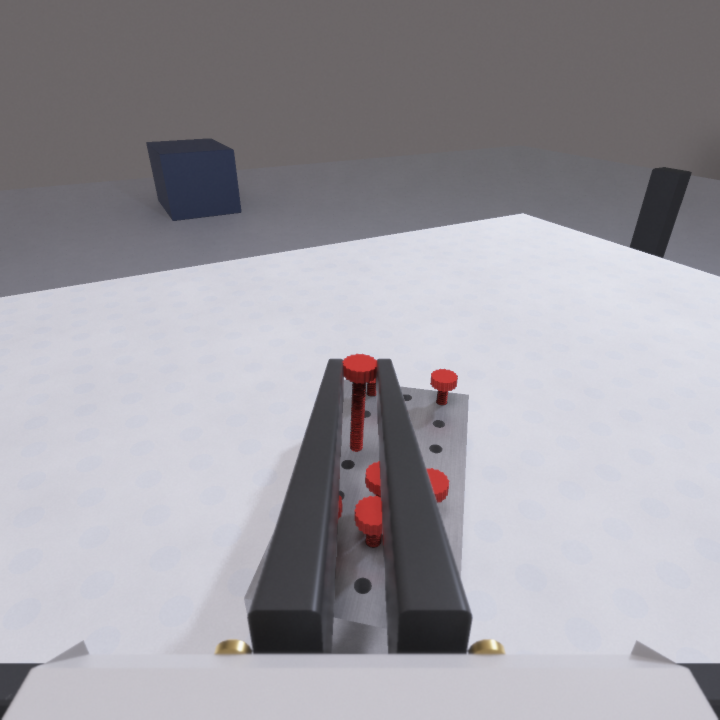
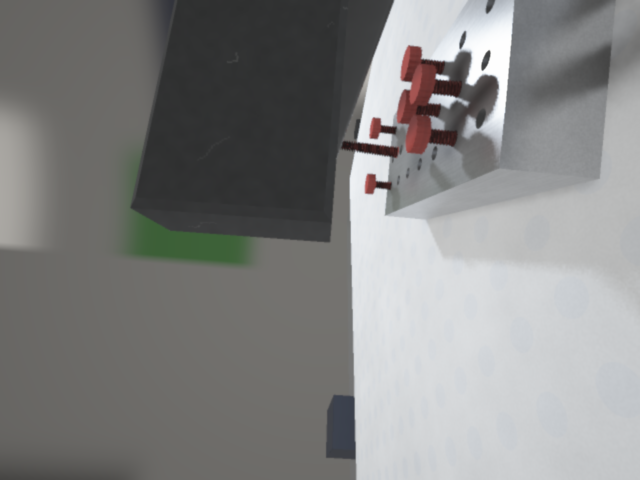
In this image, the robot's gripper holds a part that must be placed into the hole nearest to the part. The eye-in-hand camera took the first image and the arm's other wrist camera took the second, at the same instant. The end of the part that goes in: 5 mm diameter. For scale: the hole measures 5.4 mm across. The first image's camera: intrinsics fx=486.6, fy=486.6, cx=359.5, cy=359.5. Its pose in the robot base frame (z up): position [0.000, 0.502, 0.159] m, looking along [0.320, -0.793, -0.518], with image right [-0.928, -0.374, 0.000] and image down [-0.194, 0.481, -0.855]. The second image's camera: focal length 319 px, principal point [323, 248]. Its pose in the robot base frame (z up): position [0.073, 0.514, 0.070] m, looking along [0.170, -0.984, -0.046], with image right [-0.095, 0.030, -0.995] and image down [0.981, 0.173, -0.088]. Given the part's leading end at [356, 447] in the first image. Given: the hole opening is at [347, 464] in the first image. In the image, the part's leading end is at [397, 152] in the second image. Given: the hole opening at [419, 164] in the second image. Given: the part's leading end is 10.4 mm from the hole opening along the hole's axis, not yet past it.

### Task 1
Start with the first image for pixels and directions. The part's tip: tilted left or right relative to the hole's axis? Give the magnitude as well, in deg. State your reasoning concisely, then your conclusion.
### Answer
Tip at [356, 447]
30 mm back along its center line: [359, 380]
If it were straight, that would be at [355, 381]
The difference has a component of 3.6 px right
At about 2.92 px/mm, that's 3.6 / 2.92 = 1.2 mm
Its tail end leans asin(1.2 / 30) = 2° that way, so its tip points left
Answer: 2° left
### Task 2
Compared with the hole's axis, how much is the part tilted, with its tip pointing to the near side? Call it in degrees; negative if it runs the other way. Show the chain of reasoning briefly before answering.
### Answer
If it were straight, the part would be seen about 49° from end-on
It's seen about 49° from end-on
Its tail end leans 49 - 49 = 0°
Answer: 0
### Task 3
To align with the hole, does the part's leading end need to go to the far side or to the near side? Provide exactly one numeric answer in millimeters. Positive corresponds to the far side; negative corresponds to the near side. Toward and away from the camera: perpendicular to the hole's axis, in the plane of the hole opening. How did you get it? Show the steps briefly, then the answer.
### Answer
The first image: tip at [356, 447], hole at [347, 464]
The second image: tip at [397, 152], hole at [419, 164]
Let g be the gap along the axis, d the offset away from the first image's camera, and s the offset to the right in the first image
s ≈ 3.2 mm
In the first image it looks 6.0 mm out along the axis: 0.73 g + 0.69 d - 0.01 s = 6.0
In the second image it looks 9.8 mm out along the axis: 0.95 g + 0.26 d + 0.15 s = 9.8
Solving: g = 10.4 mm, d = -2.3 mm
Answer: 2.3
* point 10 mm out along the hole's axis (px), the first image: [347, 444]
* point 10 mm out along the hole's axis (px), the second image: [396, 162]
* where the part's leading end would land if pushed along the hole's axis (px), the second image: [421, 155]
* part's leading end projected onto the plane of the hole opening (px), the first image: [356, 468]
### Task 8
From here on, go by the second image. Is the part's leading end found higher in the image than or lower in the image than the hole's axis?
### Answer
higher
